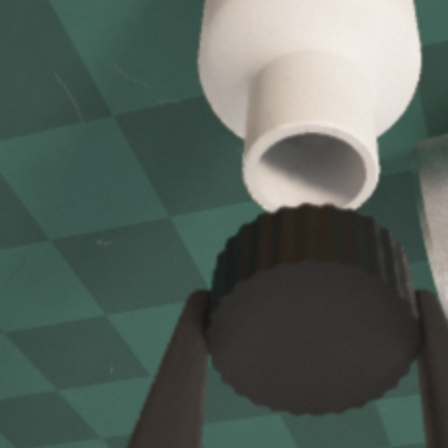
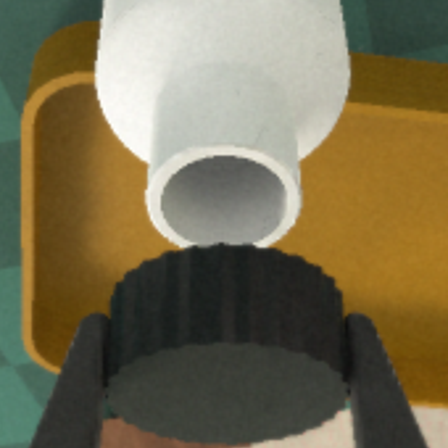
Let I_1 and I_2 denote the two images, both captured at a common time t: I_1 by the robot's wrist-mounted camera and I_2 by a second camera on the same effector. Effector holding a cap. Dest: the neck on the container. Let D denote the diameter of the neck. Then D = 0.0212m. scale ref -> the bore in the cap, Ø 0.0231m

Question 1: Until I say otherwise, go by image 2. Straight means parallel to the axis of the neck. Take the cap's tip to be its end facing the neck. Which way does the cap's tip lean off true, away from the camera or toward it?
Toward

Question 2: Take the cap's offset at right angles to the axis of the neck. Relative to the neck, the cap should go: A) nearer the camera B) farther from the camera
B

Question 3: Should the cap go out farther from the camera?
Yes
